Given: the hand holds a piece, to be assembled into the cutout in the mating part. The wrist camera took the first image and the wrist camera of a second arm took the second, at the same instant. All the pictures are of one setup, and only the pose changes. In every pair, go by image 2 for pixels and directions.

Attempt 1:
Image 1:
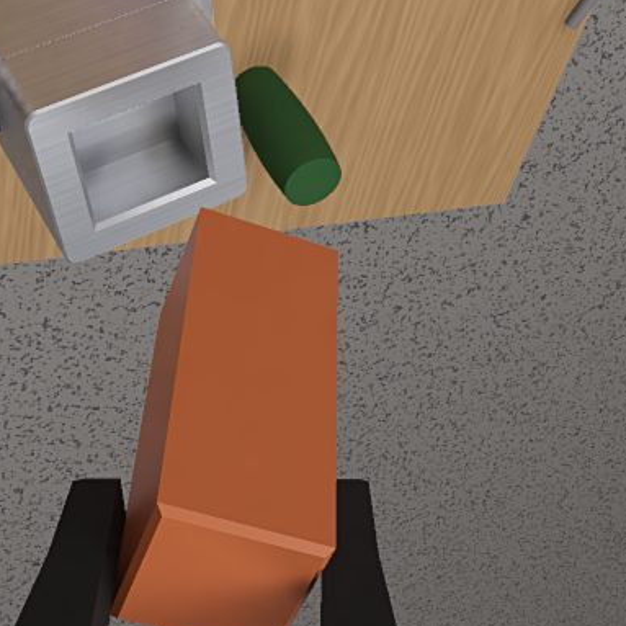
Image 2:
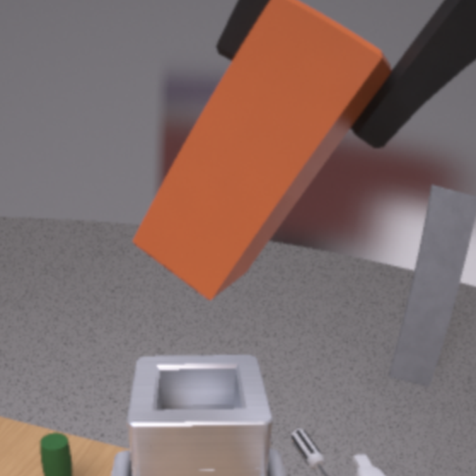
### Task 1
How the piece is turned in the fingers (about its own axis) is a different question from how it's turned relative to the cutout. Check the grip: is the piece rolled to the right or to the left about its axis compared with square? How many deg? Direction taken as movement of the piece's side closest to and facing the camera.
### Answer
Left, 21 degrees
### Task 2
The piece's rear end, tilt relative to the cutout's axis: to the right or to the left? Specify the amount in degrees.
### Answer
Right, 28 degrees
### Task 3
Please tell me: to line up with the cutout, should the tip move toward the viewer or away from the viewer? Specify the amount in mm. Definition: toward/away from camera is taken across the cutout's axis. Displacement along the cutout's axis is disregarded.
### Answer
Away, 4.4 mm

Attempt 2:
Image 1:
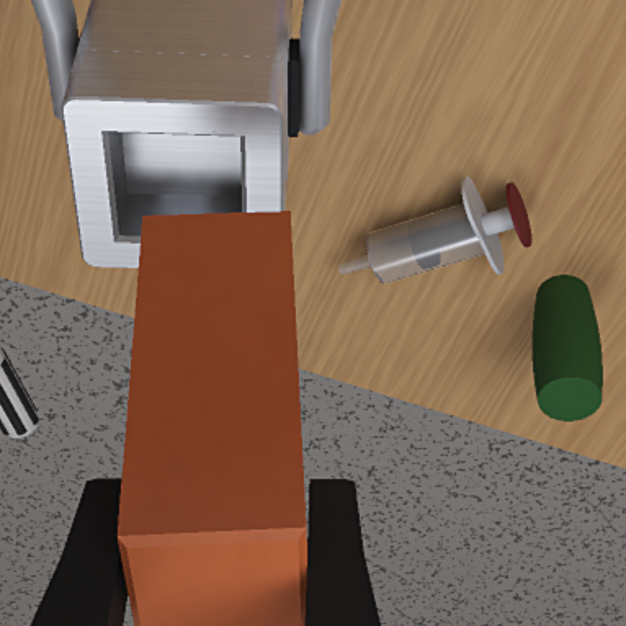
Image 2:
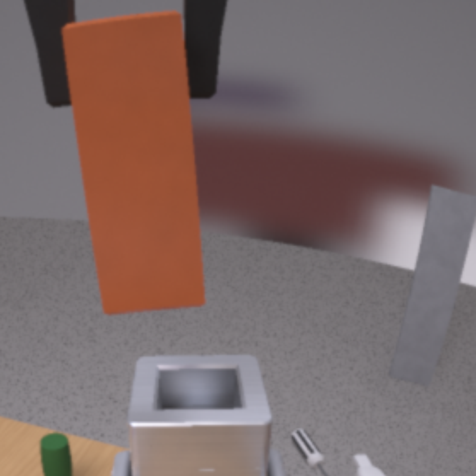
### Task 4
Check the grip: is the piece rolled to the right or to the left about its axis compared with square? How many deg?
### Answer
0 degrees
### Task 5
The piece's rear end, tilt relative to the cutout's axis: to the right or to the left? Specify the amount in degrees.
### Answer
Left, 4 degrees
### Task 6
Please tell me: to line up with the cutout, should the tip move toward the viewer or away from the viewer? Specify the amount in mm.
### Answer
Away, 7.2 mm
